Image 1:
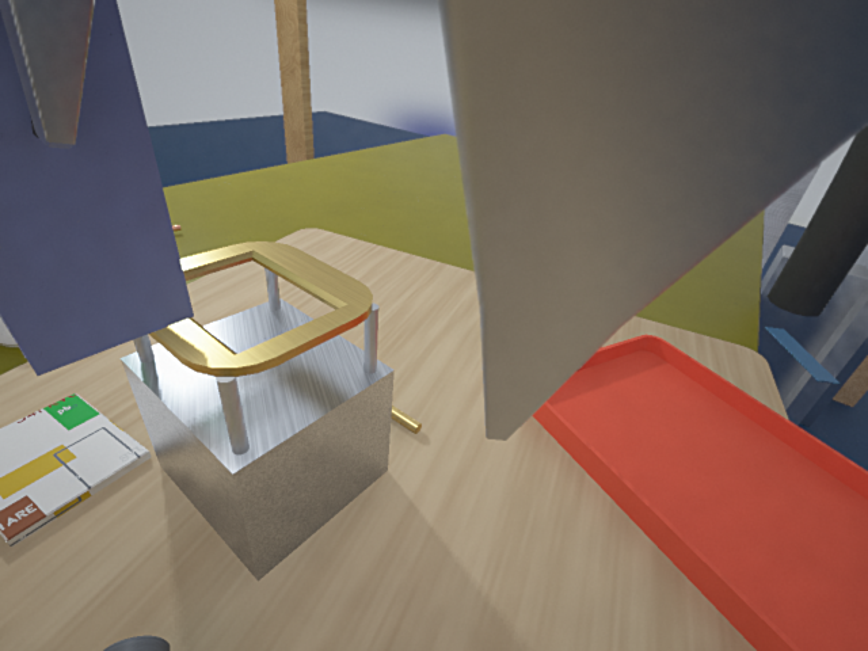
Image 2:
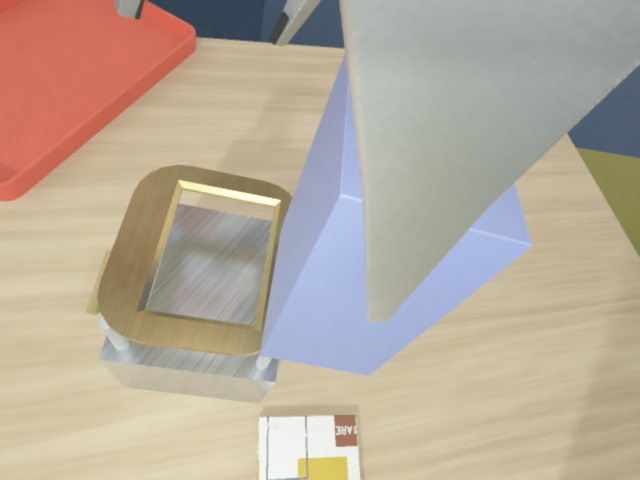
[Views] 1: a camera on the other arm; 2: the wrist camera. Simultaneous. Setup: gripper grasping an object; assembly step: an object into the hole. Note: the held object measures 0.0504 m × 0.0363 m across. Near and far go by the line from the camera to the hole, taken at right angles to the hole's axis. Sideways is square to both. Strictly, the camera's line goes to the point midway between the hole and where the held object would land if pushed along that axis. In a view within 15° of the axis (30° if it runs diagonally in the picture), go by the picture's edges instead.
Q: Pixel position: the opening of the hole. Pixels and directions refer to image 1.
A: [245, 293]
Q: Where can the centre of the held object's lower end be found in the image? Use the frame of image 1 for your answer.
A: [85, 297]
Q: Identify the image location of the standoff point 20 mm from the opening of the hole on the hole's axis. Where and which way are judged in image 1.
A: [236, 237]
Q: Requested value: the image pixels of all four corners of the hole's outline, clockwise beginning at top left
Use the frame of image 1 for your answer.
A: [151, 282], [251, 253], [339, 303], [237, 349]
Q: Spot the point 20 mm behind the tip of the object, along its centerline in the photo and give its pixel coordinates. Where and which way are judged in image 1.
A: [58, 234]
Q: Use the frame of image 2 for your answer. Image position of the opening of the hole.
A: [216, 250]
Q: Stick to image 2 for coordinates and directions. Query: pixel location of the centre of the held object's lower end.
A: [321, 296]
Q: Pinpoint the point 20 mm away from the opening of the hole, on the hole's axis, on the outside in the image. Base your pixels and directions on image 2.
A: [217, 223]
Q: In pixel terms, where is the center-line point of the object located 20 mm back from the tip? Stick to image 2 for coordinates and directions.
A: [339, 268]
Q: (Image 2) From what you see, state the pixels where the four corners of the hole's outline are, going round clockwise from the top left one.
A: [182, 185], [275, 203], [255, 324], [144, 307]
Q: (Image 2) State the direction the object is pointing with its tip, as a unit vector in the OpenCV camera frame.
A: [-0.28, 0.55, 0.79]
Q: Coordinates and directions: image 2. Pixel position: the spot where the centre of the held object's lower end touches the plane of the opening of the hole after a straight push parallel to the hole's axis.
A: [316, 303]
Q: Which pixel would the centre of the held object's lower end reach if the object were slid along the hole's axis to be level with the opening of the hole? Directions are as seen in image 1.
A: [93, 318]
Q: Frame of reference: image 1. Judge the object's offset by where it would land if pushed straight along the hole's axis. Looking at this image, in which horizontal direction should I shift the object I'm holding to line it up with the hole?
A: To the right.
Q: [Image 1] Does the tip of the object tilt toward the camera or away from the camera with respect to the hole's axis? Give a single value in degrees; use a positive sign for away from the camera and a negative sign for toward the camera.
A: 6
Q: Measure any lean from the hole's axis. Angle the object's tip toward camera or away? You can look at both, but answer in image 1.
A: toward
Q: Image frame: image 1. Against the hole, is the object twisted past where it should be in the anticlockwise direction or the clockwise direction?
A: clockwise
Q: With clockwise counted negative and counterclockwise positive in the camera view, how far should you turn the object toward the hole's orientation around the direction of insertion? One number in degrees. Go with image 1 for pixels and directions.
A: +2°
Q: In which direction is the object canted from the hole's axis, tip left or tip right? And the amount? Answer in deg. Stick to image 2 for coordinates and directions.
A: left, 2 degrees
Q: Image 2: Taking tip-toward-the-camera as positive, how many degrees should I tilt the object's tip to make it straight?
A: -6 degrees
